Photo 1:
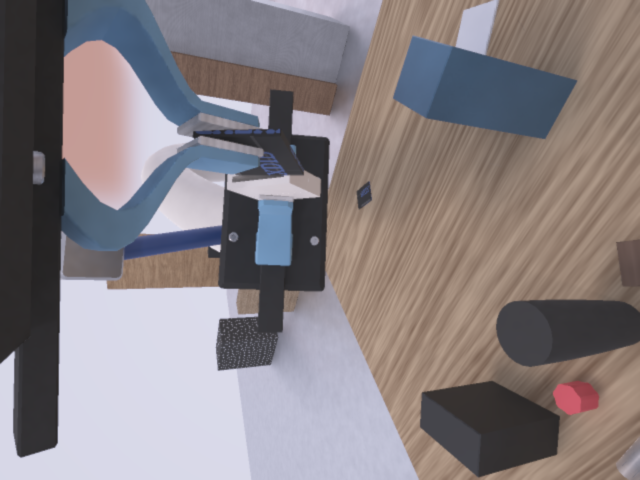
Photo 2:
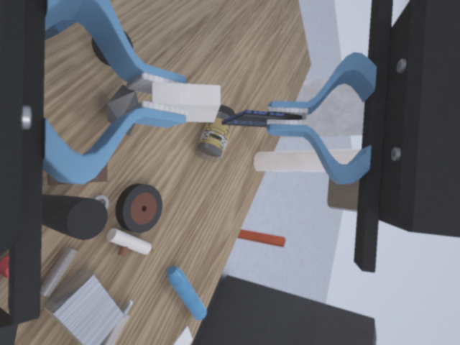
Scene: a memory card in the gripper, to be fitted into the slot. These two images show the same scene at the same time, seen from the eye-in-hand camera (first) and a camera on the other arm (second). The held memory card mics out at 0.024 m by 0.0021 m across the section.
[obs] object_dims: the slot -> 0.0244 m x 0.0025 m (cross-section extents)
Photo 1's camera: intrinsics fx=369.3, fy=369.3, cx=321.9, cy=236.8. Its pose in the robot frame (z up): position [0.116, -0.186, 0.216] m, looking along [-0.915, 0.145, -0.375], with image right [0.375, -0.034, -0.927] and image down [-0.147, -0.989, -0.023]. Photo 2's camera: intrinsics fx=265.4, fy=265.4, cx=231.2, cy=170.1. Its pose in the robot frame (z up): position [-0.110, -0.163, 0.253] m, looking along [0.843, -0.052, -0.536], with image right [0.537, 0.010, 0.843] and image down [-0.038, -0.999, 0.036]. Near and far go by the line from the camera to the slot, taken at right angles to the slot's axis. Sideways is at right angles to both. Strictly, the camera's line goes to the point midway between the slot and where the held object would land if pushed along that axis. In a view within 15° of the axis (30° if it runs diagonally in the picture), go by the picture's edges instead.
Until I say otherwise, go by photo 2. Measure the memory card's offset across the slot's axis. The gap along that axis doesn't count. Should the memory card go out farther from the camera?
No
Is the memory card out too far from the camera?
Yes
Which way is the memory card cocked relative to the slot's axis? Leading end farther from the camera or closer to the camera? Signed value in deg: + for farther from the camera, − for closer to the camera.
-19.3
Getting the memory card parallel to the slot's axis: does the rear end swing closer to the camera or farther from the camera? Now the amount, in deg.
Closer, 19.3°
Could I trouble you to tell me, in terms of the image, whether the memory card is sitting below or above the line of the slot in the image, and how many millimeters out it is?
Below, 4.8 mm
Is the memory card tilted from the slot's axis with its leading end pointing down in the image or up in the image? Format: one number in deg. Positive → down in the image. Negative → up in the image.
-2.4
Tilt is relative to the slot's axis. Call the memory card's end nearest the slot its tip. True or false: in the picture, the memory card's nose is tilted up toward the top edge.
True
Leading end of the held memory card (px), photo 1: [269, 172]
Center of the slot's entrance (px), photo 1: [257, 176]
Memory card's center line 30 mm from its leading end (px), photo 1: [238, 136]
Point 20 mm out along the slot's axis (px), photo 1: [220, 161]
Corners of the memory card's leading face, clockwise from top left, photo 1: [236, 169], [304, 169], [303, 175], [236, 175]
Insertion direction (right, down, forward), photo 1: [0.46, 0.11, 0.88]
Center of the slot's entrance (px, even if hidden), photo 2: [216, 106]
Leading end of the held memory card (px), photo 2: [232, 117]
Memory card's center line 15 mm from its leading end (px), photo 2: [259, 119]
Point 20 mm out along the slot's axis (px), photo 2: [263, 108]
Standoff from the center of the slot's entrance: 8.4 mm
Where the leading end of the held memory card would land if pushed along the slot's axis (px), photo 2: [214, 117]
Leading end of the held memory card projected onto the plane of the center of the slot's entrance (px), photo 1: [283, 178]
